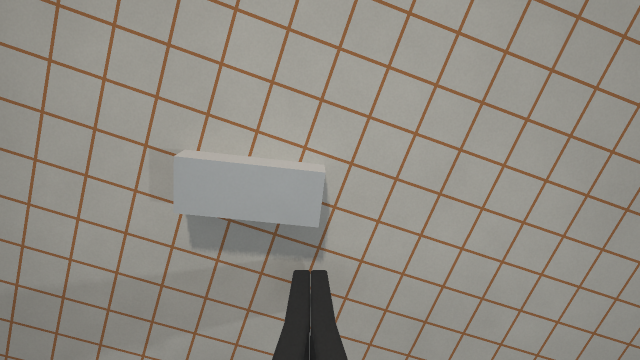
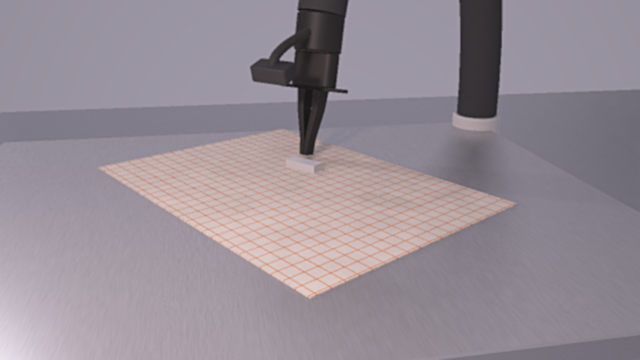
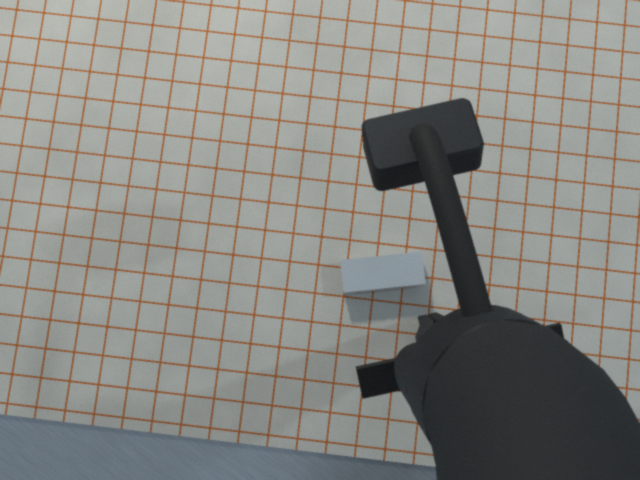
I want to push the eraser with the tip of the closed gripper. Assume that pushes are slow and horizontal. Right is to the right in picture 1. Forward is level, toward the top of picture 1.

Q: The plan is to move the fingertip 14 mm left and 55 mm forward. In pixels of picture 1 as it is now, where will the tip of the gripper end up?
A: (271, 159)

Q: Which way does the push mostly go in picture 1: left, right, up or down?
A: up

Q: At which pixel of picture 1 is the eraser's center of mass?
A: (251, 188)

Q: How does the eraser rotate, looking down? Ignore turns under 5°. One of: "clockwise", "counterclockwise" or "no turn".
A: counterclockwise

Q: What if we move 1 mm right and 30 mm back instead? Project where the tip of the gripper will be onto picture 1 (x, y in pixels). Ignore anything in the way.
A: (313, 354)

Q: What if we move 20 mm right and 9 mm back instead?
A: (358, 310)
